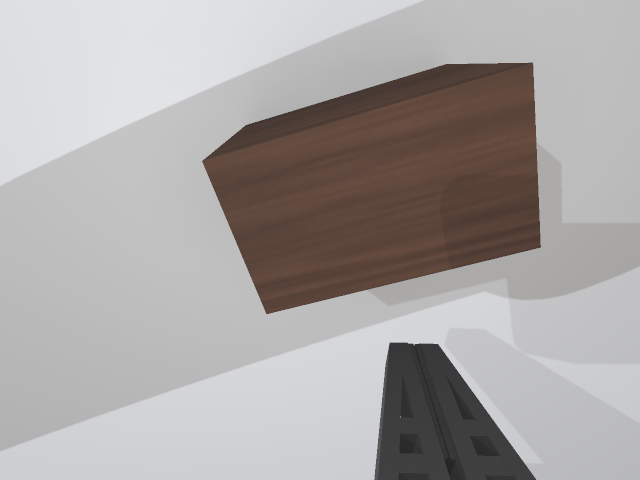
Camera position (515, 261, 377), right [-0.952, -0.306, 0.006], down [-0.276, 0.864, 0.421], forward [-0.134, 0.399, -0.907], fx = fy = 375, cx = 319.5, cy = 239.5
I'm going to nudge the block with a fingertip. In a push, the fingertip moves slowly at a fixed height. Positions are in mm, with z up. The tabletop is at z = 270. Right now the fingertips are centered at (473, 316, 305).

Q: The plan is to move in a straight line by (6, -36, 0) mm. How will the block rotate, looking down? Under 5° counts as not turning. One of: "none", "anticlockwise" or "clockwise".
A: anticlockwise

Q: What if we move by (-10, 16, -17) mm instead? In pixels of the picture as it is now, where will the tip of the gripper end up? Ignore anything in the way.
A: (406, 361)
